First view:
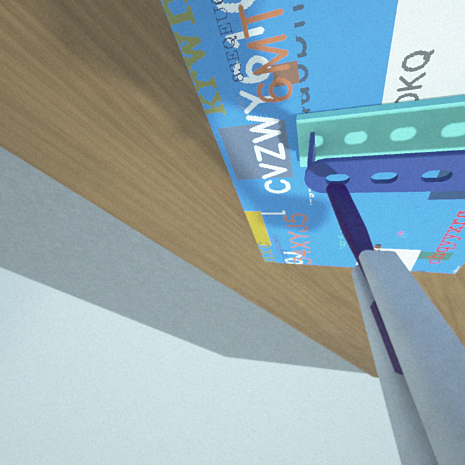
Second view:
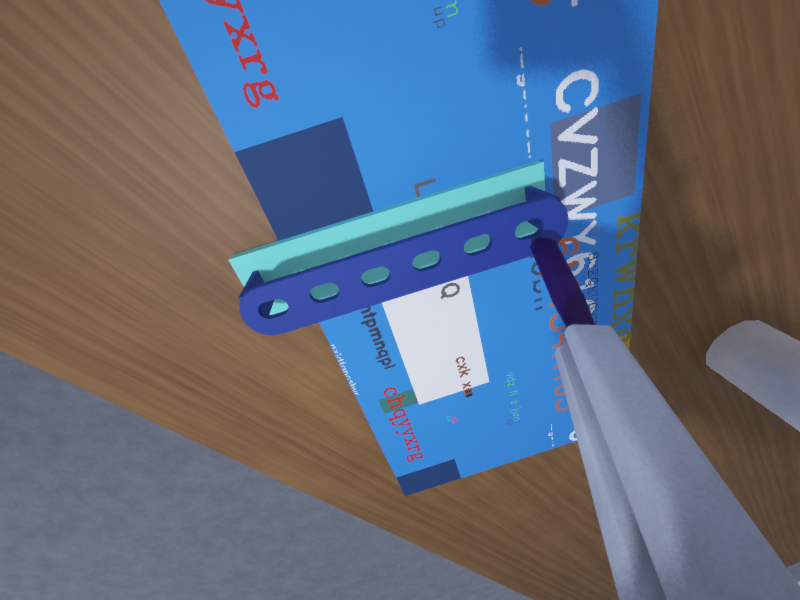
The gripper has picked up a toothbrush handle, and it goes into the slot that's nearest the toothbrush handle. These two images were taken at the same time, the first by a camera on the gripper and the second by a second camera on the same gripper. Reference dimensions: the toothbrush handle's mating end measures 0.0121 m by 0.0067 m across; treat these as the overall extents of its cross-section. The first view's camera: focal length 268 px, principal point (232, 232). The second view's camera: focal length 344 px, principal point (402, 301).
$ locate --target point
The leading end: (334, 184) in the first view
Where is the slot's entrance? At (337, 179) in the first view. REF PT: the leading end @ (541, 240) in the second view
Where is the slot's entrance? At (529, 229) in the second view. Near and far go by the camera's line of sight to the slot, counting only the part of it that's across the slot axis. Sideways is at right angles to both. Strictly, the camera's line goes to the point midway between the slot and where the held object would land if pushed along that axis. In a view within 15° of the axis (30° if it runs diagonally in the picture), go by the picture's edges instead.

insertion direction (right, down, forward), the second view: [-0.15, -0.48, 0.86]
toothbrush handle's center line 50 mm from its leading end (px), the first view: (360, 244)
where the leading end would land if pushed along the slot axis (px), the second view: (533, 235)
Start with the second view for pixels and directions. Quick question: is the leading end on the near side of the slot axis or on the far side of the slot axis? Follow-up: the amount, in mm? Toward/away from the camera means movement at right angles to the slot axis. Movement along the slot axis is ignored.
far side, 3.9 mm
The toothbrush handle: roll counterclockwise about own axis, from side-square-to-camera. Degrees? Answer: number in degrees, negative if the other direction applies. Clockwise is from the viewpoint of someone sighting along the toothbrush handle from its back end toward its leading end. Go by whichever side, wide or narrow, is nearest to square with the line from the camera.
-34
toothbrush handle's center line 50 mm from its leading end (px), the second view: (576, 316)
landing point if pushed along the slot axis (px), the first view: (334, 175)
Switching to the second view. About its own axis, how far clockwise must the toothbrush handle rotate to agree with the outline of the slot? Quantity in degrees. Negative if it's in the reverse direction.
-14
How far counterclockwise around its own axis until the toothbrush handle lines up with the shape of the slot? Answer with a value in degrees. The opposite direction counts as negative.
+14
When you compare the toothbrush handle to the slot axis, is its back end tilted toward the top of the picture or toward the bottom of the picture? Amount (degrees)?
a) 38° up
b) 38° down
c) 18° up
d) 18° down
d
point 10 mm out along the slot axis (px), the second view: (539, 235)
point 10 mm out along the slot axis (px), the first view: (336, 191)
